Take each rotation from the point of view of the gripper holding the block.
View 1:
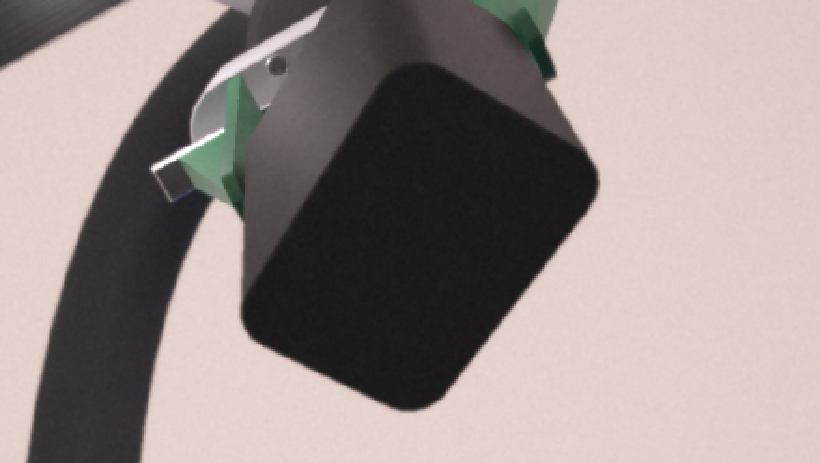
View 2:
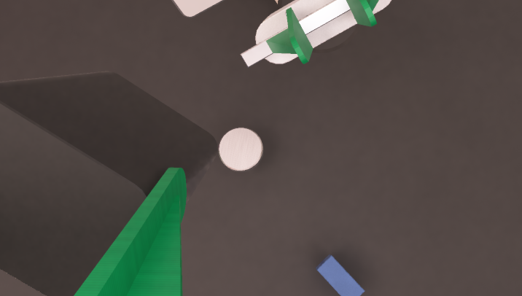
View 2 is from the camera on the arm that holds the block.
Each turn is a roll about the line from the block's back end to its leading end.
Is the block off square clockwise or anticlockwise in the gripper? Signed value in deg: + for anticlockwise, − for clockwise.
-31
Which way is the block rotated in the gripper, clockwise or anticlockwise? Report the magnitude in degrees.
clockwise, 31°
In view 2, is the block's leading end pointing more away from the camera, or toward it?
away
